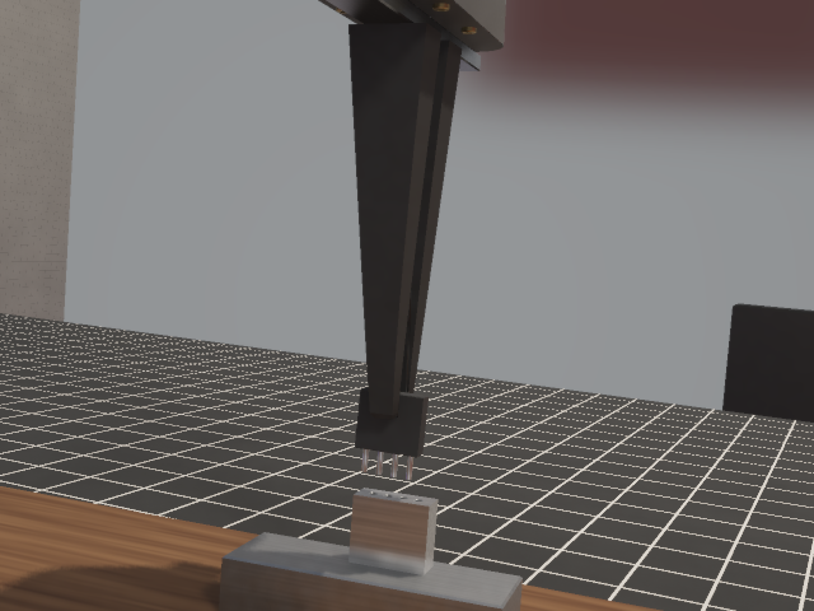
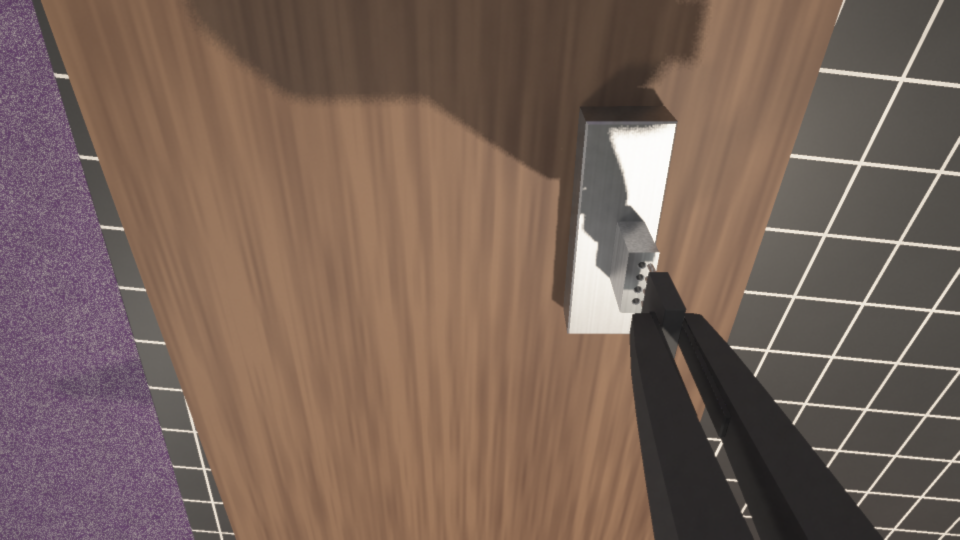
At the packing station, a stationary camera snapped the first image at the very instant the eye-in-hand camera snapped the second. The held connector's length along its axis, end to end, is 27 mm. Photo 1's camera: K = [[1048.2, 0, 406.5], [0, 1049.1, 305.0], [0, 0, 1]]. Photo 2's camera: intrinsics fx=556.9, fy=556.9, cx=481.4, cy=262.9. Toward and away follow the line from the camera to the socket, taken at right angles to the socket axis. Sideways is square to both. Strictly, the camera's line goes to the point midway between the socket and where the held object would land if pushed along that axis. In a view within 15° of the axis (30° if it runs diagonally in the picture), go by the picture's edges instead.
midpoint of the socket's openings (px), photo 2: (639, 283)
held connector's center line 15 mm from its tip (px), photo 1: (390, 429)
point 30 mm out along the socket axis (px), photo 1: (402, 404)
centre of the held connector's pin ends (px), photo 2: (646, 284)
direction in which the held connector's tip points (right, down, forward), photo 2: [0.00, -0.55, 0.83]
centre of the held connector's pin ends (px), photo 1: (386, 475)
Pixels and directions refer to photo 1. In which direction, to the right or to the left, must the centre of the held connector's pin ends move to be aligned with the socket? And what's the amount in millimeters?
right, 3.7 mm
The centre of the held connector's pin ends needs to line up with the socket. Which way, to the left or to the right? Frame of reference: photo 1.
right
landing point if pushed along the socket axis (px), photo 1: (384, 494)
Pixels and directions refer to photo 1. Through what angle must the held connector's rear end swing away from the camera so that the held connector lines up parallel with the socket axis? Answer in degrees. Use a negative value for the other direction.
-1
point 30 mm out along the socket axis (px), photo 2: (659, 339)
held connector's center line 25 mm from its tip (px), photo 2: (667, 333)
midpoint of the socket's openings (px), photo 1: (395, 496)
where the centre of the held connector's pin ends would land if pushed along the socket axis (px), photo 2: (642, 274)
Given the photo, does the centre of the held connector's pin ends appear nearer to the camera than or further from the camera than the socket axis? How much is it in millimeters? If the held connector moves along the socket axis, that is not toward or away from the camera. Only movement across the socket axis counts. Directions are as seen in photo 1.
further, 1.8 mm
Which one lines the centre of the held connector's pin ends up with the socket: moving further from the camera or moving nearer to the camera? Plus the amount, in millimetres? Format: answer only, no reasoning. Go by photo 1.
nearer, 1.8 mm
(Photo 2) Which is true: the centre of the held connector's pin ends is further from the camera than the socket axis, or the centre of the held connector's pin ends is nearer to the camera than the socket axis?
nearer
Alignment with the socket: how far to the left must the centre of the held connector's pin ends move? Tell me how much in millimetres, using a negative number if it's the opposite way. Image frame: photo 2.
2.3
